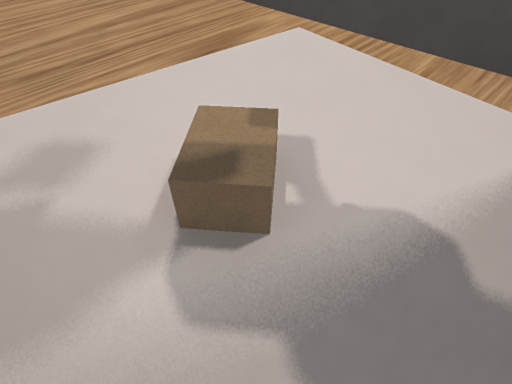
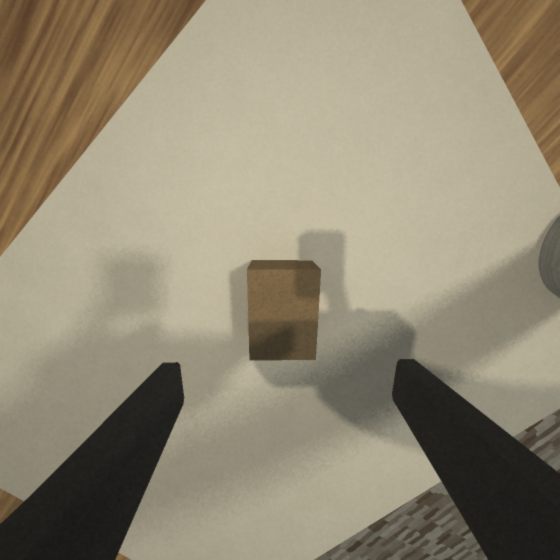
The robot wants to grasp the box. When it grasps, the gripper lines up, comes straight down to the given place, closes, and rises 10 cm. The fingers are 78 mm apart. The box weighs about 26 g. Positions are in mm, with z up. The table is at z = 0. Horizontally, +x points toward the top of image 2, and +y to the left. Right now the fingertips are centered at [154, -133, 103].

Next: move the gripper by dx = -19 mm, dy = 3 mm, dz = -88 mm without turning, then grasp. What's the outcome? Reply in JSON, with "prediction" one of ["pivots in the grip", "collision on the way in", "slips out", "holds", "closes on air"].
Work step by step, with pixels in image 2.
Open fingertips: [226, 322] and [328, 321]
Their height above the table: 15 mm
Way in: clear.
The fingers overlap it by 18 mm from their tips.
Width at the pads: 46 mm
Once gripped, the pads press on it head-on.
Weight: about 26 g
Center of mass: [282, 307], 12 mm horizontally from the middle of where it's gripped
The pads can hold that.
Answer: {"prediction": "holds"}
